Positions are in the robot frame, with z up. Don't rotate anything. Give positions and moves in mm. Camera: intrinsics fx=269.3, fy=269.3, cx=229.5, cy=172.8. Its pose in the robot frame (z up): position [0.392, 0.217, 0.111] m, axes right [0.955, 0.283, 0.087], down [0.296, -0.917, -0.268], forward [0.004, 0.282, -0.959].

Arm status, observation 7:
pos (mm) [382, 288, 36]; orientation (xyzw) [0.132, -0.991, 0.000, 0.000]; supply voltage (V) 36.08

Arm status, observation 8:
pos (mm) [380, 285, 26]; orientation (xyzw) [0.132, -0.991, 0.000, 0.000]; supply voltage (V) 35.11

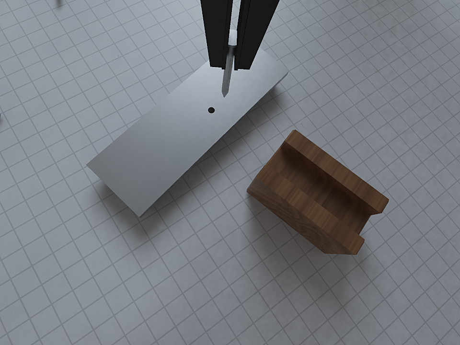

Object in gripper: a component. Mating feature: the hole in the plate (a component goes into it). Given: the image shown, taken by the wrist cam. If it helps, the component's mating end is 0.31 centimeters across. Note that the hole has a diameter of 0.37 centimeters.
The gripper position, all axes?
[380, 285, 26]
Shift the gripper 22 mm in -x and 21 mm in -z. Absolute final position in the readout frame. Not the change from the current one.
[358, 285, 5]
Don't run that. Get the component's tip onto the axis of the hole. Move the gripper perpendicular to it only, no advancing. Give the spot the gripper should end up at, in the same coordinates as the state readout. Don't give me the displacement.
[373, 288, 26]
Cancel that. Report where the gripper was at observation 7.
[382, 288, 36]
